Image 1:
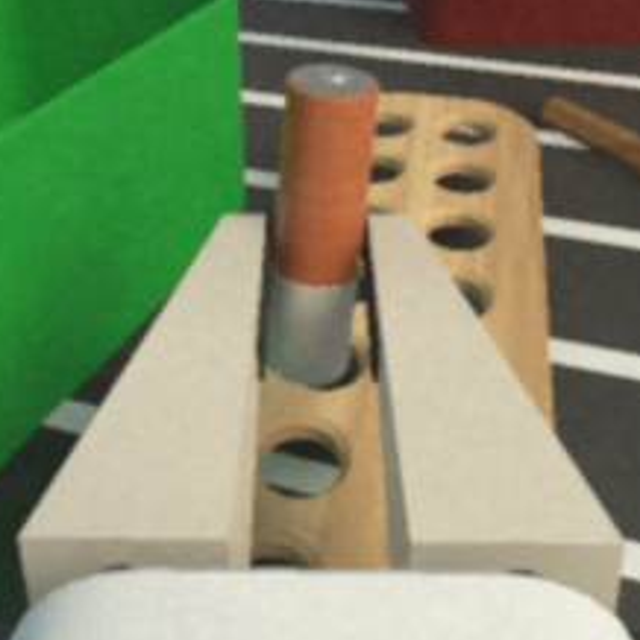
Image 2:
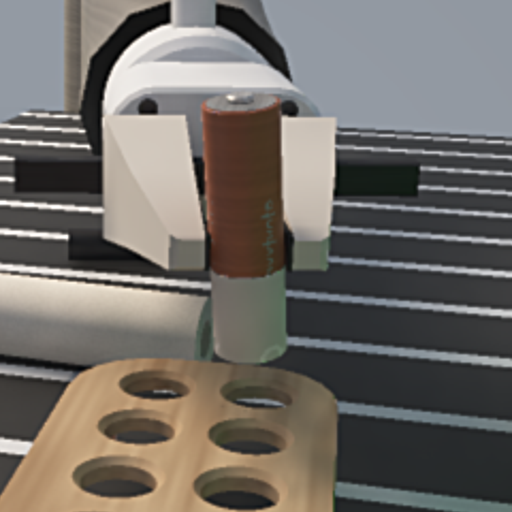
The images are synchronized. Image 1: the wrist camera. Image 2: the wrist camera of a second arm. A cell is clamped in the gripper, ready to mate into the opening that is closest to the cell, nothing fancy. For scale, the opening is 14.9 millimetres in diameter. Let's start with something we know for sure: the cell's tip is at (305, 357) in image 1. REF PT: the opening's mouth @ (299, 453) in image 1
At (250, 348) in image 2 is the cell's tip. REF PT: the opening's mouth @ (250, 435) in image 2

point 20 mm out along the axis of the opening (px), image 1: (298, 363)
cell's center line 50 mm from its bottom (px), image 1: (333, 79)
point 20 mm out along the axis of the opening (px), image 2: (255, 344)
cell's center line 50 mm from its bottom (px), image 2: (240, 101)
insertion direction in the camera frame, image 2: [-0.02, 0.94, 0.33]
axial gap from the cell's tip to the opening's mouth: 19.8 mm
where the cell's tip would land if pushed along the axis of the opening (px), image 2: (245, 439)
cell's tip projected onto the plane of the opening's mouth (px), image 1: (306, 446)
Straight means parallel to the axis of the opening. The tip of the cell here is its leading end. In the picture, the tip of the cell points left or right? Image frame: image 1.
left
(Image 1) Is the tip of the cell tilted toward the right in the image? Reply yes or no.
no
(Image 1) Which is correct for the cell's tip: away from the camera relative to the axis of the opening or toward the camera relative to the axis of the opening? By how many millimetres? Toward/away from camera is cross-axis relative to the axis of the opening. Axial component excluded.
away, 1.5 mm
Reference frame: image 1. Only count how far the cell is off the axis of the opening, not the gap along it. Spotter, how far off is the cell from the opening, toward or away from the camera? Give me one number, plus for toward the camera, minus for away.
-1.5 mm
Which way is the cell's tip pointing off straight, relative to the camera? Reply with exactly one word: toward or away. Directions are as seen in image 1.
toward
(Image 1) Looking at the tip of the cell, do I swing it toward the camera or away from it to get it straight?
Away
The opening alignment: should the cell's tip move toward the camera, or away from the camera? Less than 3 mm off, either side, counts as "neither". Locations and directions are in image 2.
neither
